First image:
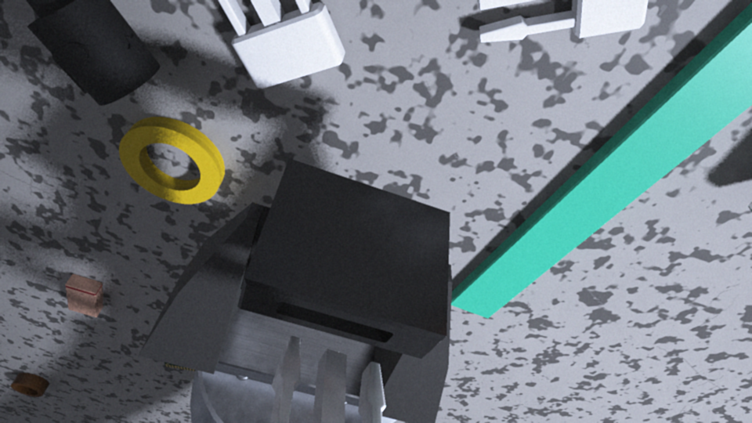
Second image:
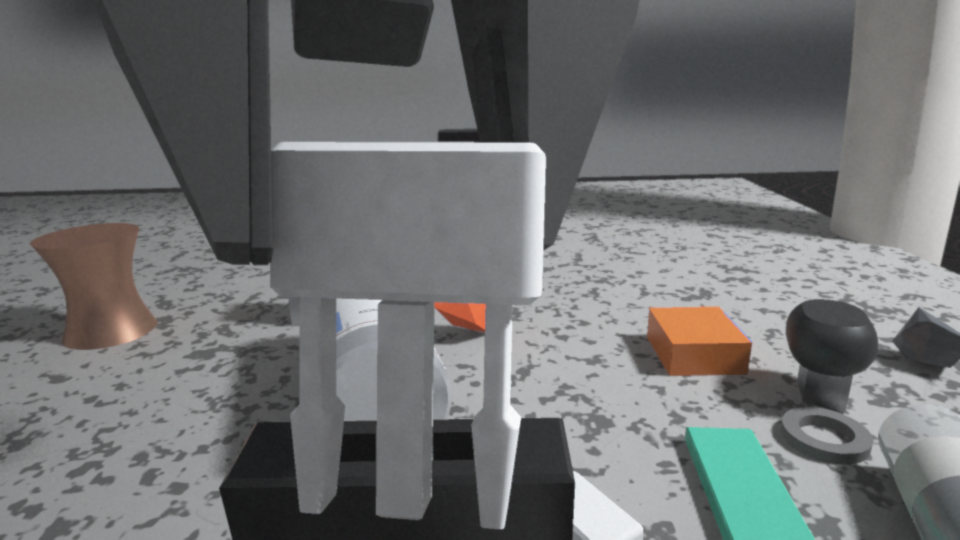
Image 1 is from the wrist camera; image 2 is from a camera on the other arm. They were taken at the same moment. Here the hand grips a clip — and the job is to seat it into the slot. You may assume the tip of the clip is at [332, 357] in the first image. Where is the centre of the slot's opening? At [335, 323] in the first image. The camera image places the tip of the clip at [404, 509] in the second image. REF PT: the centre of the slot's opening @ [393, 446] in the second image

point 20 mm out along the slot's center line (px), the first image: [316, 413]
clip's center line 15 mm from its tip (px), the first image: [328, 410]
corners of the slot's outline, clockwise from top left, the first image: [279, 300], [394, 333], [385, 343], [275, 312]
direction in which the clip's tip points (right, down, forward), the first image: [-0.03, -0.52, 0.85]
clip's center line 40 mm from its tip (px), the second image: [408, 165]
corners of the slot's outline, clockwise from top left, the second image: [303, 434], [489, 431], [489, 459], [291, 462]
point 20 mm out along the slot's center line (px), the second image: [380, 320]
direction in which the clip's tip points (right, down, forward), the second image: [-0.02, 1.00, 0.08]
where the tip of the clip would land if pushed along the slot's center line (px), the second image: [406, 522]
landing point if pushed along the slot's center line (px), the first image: [334, 349]
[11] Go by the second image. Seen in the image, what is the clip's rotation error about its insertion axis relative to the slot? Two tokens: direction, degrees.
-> clockwise 7
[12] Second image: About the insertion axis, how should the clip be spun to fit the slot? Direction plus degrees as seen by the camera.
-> CCW 7°
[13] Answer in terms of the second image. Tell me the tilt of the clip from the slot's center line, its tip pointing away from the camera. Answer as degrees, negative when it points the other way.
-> -18
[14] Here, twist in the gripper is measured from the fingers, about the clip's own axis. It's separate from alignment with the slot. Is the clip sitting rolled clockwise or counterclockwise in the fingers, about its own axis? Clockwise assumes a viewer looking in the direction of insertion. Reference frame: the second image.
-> clockwise
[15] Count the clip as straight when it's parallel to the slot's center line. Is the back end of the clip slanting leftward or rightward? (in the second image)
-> It slants rightward.
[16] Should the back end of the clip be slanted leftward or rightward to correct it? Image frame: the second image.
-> It should be slanted leftward.
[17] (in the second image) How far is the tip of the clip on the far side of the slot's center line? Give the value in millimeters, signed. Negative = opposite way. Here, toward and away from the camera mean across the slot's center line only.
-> -13.9
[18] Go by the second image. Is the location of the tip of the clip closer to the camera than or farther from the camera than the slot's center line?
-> closer
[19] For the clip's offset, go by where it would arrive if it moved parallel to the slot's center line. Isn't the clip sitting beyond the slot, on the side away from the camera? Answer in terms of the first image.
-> Yes
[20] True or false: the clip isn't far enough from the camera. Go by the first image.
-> False
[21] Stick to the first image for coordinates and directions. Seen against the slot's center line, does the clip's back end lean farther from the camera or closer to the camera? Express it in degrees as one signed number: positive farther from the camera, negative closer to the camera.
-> -18
